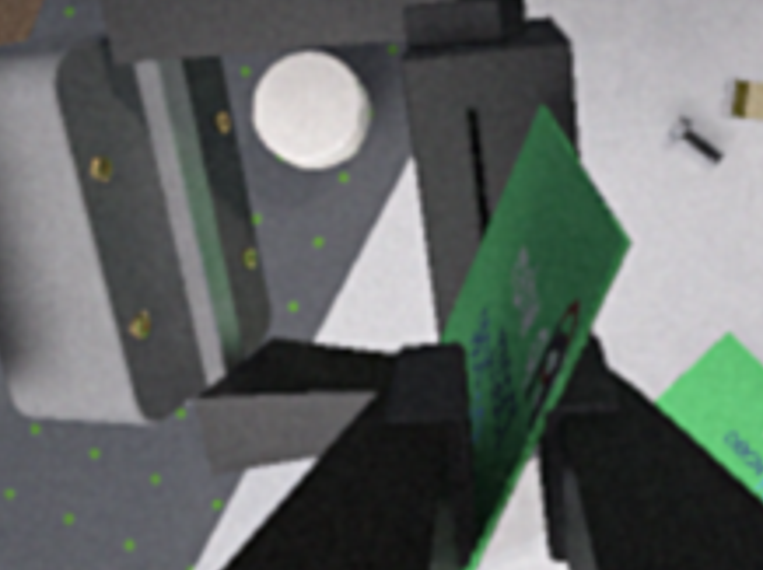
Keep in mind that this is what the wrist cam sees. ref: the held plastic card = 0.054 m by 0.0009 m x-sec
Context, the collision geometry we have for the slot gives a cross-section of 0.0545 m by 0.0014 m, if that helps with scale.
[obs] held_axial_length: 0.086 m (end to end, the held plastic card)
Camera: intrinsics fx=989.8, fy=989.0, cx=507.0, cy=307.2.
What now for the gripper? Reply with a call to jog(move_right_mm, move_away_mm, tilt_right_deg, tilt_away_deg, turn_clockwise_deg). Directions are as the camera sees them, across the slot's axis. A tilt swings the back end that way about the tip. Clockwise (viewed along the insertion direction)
jog(1.0, 3.3, -1, 1, -29)

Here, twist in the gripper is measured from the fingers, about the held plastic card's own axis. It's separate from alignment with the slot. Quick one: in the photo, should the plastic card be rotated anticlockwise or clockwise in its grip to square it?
It should be rotated anticlockwise in its grip.

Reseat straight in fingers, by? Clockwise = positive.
-26.0°

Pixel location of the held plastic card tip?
(483,245)

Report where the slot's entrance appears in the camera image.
(488,258)

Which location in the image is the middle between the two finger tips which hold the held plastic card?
(502,408)

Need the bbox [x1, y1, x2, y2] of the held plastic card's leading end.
[428, 112, 542, 368]

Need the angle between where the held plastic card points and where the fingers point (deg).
2.1

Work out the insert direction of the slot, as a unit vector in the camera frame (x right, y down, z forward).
[-0.03, -0.36, 0.93]

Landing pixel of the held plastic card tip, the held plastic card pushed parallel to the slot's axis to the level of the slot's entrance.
(482,241)

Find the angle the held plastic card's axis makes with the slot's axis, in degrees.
2.1
